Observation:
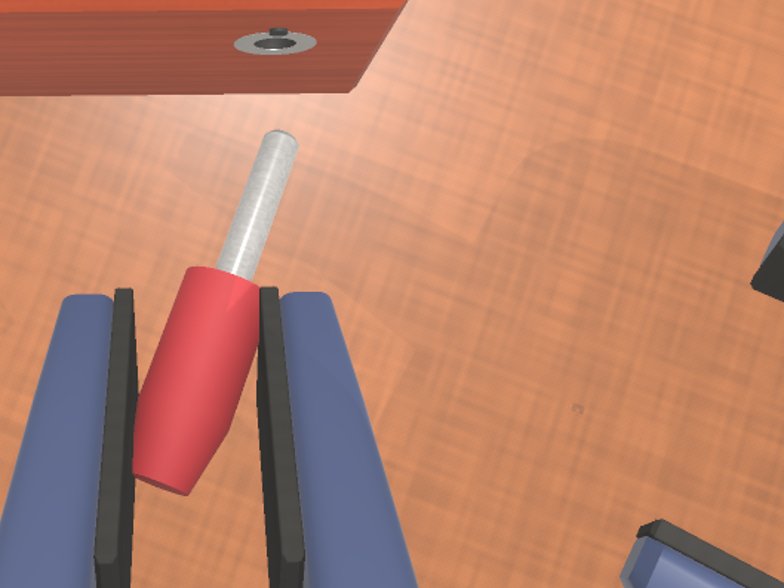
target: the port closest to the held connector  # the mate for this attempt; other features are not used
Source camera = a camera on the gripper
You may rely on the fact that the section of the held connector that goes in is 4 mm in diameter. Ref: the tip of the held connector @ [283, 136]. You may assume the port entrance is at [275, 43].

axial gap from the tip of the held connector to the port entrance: 10 mm

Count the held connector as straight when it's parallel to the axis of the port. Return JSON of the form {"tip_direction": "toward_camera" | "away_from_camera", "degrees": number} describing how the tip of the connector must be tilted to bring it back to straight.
{"tip_direction": "toward_camera", "degrees": 15}

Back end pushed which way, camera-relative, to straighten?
Away from the camera.
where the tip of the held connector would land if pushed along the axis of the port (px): [280, 46]
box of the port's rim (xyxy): [253, 37, 296, 49]
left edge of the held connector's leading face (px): [271, 132]
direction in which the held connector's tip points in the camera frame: [0.34, -0.86, 0.38]
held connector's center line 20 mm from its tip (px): [222, 304]

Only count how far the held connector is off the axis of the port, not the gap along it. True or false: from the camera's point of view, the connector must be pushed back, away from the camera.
False

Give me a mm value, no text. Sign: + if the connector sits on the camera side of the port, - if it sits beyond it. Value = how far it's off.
-1
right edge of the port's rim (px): [296, 42]
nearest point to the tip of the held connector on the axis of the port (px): [277, 133]

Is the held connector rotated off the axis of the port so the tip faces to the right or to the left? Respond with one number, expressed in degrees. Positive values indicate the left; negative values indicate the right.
-19

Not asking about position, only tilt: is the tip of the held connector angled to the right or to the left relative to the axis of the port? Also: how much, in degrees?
right, 19°
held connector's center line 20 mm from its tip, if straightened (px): [287, 321]

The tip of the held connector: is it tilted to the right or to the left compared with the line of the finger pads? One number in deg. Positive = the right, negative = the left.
20
